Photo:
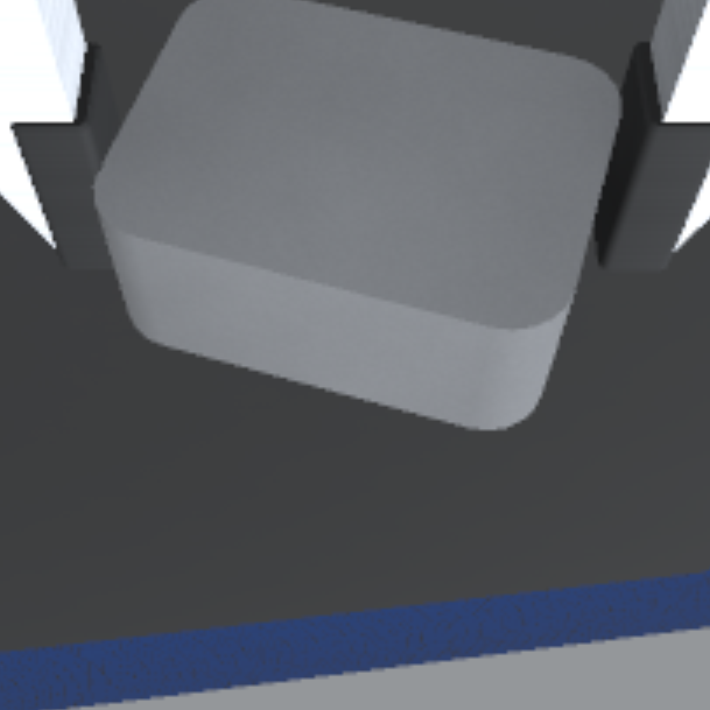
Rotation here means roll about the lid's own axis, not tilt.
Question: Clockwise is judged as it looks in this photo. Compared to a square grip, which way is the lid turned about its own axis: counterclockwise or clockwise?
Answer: clockwise
